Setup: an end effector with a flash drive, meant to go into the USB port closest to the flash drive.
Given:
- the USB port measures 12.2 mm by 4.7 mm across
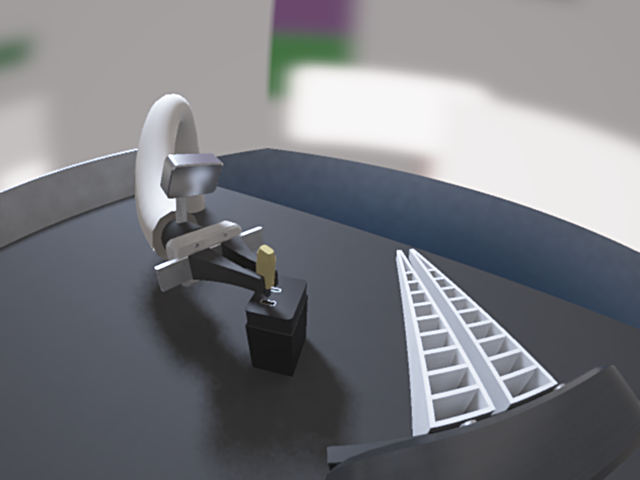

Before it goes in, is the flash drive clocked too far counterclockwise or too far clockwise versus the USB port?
clockwise
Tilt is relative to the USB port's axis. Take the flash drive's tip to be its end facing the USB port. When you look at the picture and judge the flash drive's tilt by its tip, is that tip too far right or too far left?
The tip is too far left.
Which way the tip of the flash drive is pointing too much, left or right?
It points too much to the left.
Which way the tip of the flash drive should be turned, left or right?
It should be turned to the right.
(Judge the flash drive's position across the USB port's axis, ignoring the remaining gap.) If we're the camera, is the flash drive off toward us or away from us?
toward us
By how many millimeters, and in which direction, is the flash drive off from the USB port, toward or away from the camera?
2.5 mm toward the camera
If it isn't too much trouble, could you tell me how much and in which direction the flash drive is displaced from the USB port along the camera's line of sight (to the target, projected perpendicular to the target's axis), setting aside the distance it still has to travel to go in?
2.5 mm toward the camera
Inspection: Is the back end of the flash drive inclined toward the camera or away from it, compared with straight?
The back end is inclined 10° toward the camera.
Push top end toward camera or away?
away
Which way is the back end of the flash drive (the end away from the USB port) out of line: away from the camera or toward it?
Toward it
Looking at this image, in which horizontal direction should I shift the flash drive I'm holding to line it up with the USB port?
To the right.
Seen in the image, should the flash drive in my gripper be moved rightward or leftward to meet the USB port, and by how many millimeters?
Rightward, 2.7 mm
